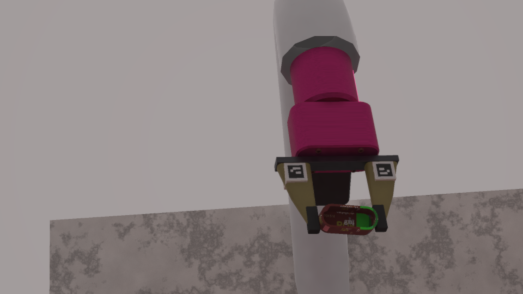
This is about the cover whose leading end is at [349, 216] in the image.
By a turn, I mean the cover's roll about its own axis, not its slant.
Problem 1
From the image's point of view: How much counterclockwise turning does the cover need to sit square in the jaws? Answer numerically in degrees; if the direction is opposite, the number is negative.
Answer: 5.8
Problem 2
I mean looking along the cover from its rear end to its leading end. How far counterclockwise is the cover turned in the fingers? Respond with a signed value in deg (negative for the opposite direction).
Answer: 5.8
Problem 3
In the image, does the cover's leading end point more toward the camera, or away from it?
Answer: toward
